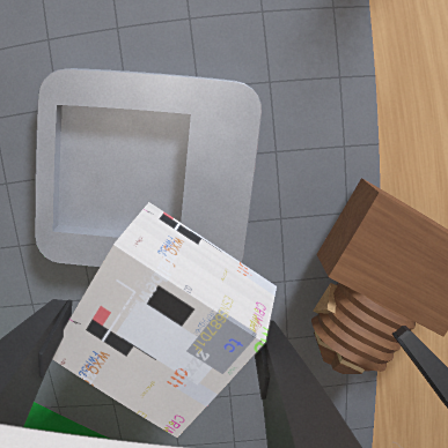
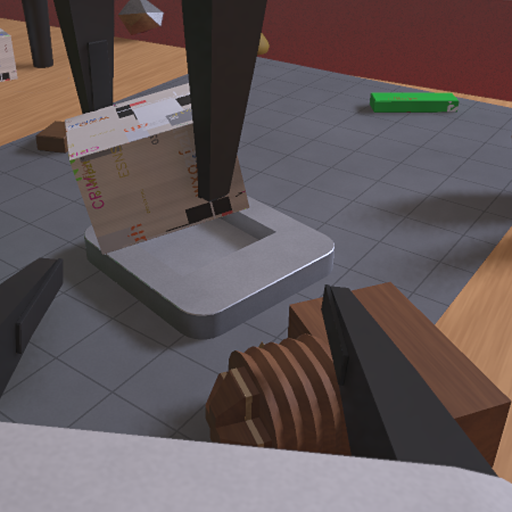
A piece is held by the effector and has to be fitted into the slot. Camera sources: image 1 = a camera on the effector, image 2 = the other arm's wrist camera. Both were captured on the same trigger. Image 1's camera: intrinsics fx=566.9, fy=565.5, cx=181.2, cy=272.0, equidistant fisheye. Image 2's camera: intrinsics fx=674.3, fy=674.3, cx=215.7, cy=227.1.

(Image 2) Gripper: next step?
Swing the piece's tail end 12° right and 4° closer to the camera, pivoting on its leading end. Twist it 27° counterclockwise, as seen from its tail end. Move the piece 10.5 mm right and 41.1 mm farther from the camera. Then push it straight in.
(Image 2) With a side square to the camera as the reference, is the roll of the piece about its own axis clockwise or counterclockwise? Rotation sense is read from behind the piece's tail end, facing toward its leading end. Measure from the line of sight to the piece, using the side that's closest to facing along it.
counterclockwise
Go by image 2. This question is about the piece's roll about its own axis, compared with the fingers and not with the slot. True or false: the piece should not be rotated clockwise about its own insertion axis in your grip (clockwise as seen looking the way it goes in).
True
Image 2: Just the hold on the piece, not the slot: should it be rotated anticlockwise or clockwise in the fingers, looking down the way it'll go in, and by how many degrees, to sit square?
Anticlockwise, 26°
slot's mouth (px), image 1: (118, 174)
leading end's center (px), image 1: (175, 296)
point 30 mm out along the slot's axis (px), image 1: (105, 192)
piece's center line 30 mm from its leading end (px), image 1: (150, 346)
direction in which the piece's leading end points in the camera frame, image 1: [0.24, -0.45, 0.86]
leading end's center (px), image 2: (164, 203)
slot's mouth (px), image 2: (193, 229)
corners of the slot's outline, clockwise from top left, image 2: (110, 226), (201, 191), (276, 232), (183, 276)
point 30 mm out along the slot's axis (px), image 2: (191, 166)
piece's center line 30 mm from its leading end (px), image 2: (141, 123)
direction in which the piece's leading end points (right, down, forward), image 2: [0.23, 0.87, 0.43]
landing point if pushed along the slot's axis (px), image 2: (169, 285)
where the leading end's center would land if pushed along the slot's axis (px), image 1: (180, 261)
